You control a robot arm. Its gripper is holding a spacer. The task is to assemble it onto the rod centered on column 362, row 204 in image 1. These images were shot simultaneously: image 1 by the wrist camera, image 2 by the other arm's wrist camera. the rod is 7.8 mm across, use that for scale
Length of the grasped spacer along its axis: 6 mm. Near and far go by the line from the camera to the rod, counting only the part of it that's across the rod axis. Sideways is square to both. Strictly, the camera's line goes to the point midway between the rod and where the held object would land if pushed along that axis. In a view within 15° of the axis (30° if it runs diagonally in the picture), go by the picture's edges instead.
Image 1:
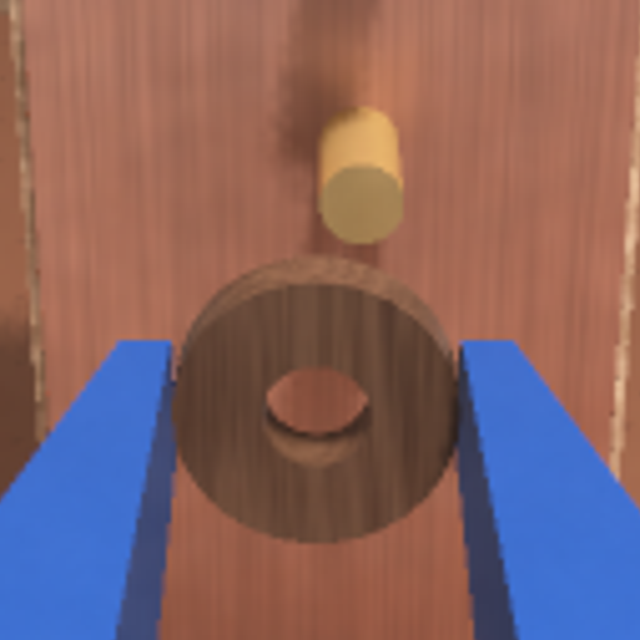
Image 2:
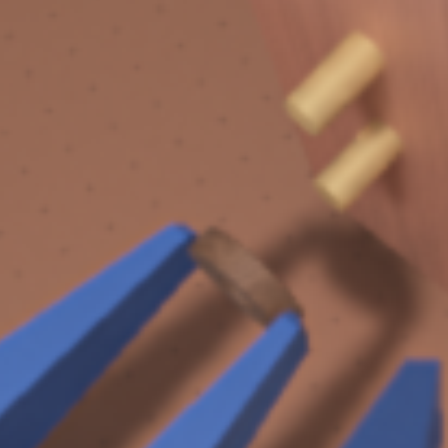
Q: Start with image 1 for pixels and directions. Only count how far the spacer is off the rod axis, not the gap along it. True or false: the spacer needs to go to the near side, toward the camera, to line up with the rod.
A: True
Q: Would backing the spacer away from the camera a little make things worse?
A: Yes
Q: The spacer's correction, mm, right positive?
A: 4.5 mm
